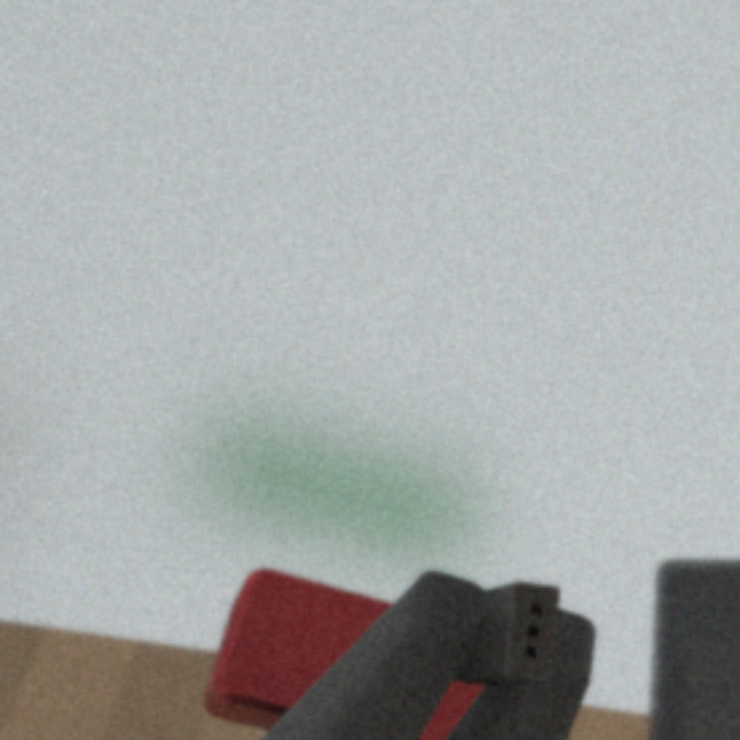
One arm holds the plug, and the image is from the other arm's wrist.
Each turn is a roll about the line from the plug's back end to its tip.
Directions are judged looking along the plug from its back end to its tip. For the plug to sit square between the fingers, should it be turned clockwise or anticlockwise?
Anticlockwise
